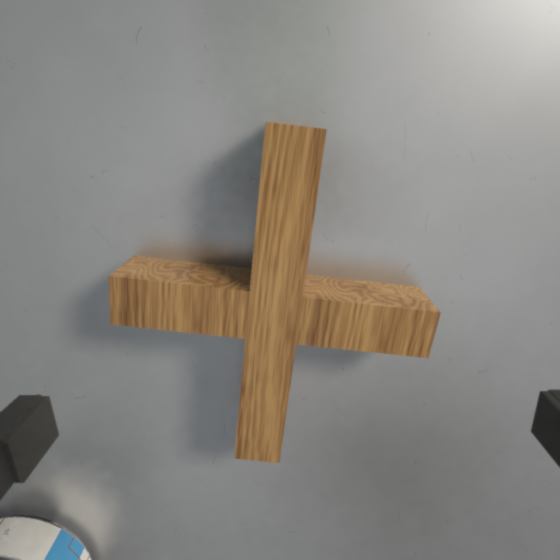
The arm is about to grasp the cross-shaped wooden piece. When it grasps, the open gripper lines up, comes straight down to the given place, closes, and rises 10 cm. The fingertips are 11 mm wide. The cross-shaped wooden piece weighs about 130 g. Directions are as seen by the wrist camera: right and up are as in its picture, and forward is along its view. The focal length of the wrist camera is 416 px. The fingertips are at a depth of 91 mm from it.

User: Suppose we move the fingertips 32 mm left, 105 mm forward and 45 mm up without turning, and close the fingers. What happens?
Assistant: It's held firmly, and lifts cleanly.

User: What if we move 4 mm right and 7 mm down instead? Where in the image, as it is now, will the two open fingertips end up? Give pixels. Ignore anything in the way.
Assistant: (71, 446) and (550, 442)

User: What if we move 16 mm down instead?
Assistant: (55, 488) and (534, 485)
